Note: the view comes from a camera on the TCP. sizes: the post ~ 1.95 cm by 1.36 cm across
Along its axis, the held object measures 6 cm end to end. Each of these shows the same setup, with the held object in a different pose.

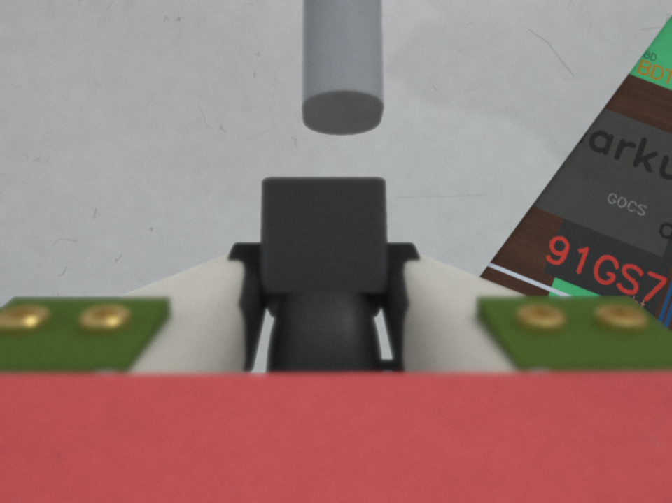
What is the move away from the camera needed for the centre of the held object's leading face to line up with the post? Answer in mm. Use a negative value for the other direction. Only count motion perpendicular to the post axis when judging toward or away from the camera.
-3.9

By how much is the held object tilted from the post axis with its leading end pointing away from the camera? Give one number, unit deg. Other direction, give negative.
3.5

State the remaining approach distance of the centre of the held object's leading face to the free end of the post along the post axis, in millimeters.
14.4 mm

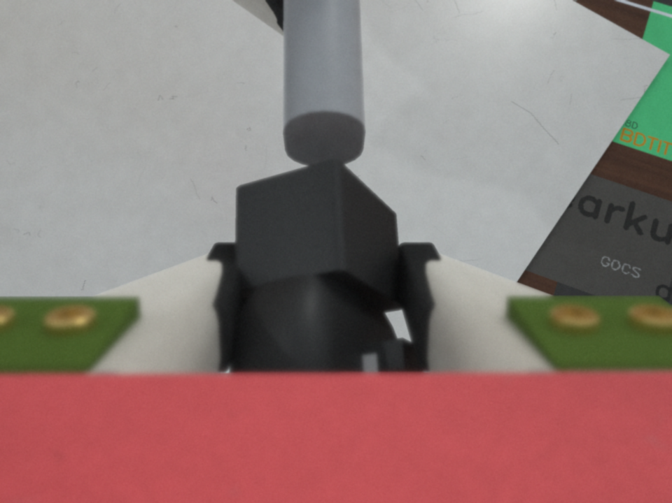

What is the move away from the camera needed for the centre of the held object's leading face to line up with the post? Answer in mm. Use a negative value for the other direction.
-6.0

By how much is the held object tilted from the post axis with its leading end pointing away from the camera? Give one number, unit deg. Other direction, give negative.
1.9

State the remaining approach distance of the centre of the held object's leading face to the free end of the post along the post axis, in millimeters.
8.5 mm

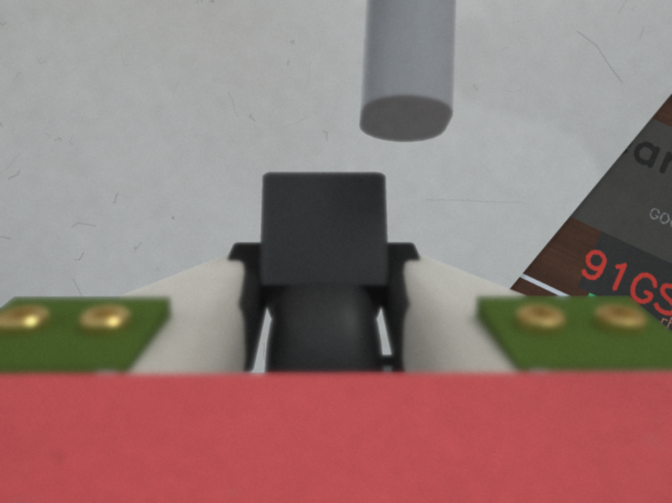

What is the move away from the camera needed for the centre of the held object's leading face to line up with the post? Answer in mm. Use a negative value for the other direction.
-13.9

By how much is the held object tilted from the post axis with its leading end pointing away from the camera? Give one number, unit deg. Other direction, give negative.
7.8

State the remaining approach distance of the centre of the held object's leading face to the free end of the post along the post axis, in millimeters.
10.0 mm

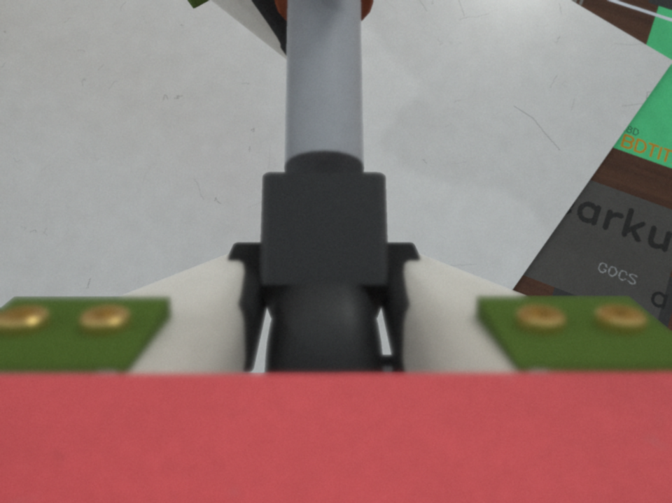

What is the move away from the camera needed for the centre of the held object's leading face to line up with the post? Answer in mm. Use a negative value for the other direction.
0.0

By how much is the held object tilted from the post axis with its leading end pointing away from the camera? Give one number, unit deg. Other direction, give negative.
0.0

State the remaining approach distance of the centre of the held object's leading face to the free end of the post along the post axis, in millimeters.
5.0 mm

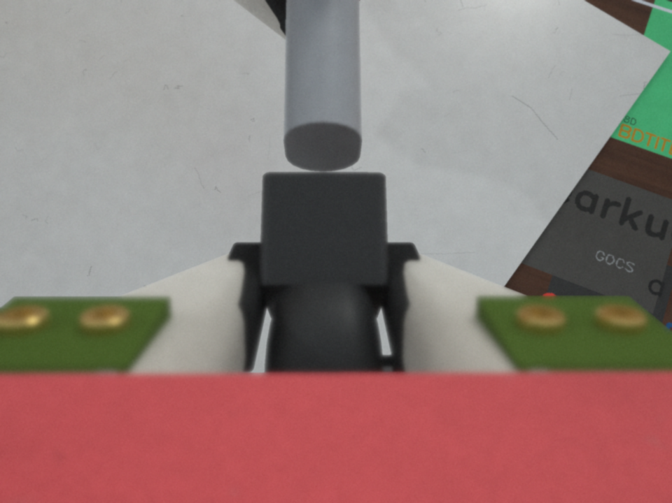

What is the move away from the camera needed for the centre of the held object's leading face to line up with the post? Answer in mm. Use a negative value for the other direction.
0.3

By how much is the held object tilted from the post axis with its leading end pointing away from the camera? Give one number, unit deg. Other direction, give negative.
0.0

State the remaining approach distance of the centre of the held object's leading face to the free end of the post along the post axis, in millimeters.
10.3 mm

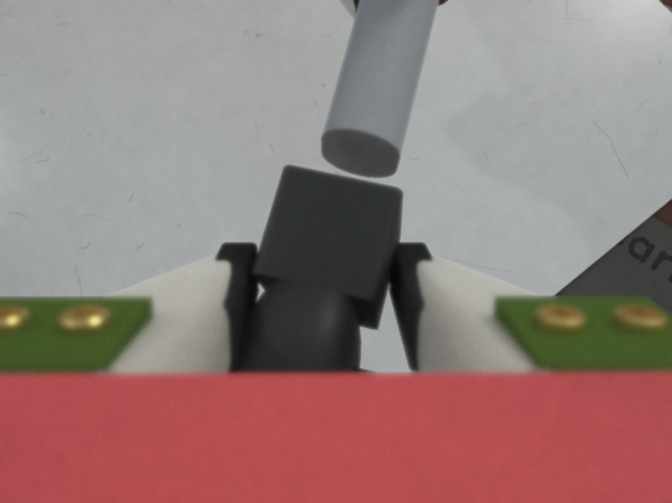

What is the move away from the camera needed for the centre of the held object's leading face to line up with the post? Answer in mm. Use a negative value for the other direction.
-2.7

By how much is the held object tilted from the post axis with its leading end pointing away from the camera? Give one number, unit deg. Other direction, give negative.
1.4

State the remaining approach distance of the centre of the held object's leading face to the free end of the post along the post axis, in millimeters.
8.2 mm
